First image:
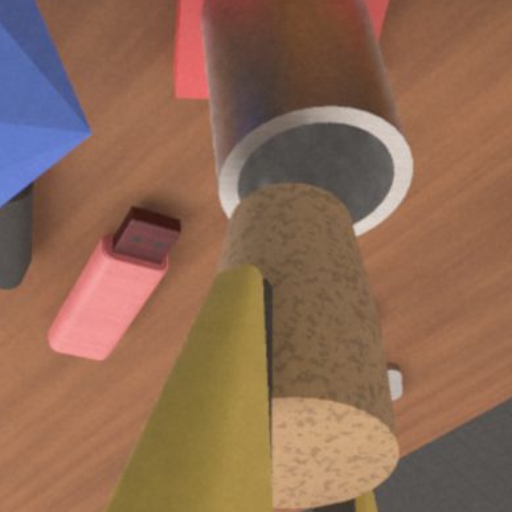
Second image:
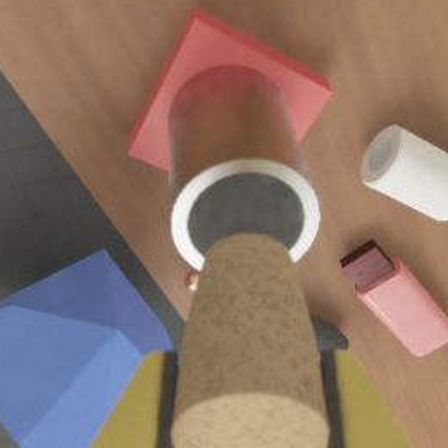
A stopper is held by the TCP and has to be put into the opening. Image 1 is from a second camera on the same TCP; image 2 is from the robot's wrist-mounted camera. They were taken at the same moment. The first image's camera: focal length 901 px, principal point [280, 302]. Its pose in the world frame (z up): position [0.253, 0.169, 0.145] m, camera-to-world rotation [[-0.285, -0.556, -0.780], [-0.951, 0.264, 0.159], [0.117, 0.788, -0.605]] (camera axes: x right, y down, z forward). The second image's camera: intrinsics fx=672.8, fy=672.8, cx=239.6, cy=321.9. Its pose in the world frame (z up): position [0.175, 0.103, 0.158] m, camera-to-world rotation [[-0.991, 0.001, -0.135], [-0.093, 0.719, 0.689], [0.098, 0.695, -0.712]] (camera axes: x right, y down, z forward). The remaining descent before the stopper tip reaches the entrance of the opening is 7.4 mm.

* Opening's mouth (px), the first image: [316, 183]
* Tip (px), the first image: [290, 229]
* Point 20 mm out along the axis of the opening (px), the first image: [336, 286]
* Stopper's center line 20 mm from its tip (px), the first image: [291, 336]
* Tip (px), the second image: [247, 268]
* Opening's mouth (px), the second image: [246, 224]
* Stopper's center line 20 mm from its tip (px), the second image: [248, 347]
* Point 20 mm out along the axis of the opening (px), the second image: [257, 291]
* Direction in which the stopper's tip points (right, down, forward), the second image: [0.00, -0.76, 0.65]
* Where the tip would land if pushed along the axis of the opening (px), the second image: [244, 244]
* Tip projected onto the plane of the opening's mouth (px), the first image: [284, 193]
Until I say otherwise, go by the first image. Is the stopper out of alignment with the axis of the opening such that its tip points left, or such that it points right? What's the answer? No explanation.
Right
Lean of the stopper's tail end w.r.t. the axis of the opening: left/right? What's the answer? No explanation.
Left
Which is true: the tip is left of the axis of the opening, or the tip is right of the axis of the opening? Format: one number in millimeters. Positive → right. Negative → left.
-5.0
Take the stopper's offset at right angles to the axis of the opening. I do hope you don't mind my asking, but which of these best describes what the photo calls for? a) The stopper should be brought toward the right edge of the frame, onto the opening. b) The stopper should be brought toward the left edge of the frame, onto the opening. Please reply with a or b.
a
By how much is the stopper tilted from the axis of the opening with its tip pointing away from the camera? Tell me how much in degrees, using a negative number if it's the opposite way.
4
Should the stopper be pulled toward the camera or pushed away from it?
pulled
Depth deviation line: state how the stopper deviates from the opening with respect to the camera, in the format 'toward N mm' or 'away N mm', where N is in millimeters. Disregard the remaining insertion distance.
away 0.8 mm
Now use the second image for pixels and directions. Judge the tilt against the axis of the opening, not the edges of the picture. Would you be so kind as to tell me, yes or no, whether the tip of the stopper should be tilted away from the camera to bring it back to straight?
Yes
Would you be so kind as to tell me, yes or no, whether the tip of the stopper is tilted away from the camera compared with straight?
No
